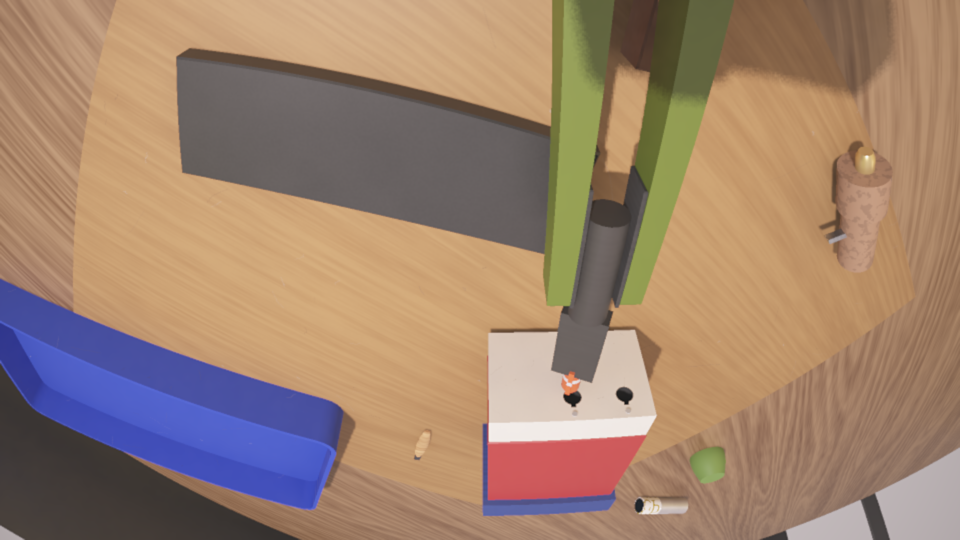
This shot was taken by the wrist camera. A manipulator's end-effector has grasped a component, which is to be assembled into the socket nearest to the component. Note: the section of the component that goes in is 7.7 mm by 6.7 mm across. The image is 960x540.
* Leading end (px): [569, 387]
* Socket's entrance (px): [572, 396]
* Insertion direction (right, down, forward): [0.01, 0.72, 0.69]
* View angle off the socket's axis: 33°
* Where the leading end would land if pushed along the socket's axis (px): [568, 389]

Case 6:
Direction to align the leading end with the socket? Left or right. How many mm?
1.9 mm right

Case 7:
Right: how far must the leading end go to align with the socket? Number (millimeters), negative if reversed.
1.9

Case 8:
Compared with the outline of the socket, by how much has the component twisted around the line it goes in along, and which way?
Clockwise, 23°.

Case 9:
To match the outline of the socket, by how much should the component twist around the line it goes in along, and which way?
Anticlockwise, 23°.

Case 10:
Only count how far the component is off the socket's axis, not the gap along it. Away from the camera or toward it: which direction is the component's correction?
Toward the camera.

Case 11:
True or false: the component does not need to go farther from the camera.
True
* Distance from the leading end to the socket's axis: 3.2 mm
